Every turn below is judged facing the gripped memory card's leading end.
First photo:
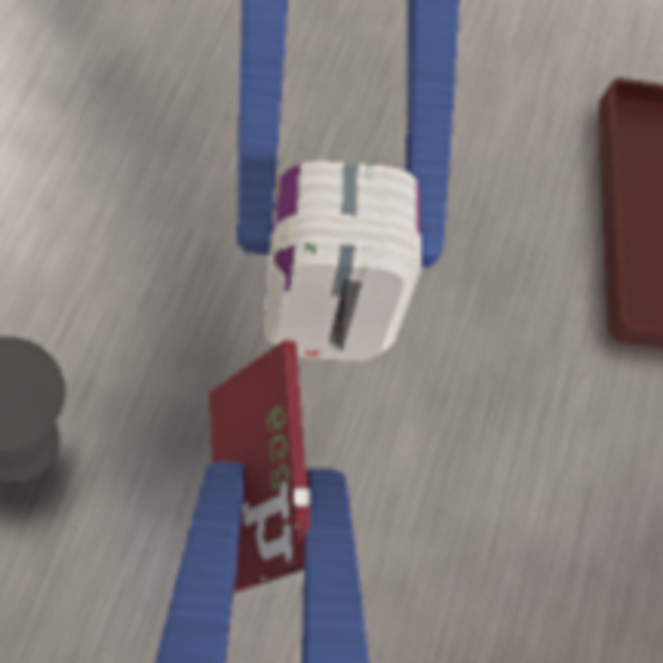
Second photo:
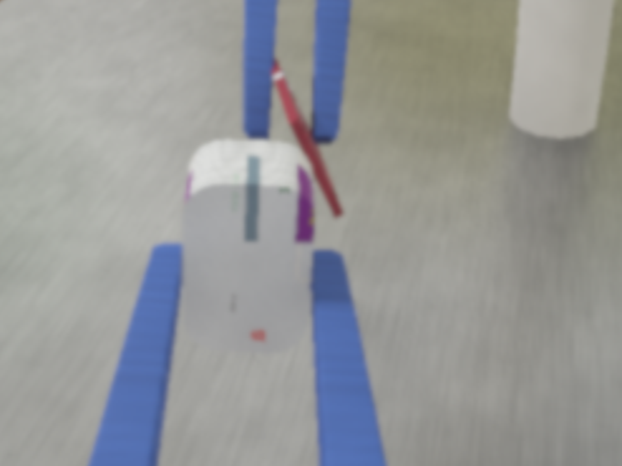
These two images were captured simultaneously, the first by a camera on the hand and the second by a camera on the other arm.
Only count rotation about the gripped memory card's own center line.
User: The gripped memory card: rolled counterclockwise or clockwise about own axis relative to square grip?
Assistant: counterclockwise
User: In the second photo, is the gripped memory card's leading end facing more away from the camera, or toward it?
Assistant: toward
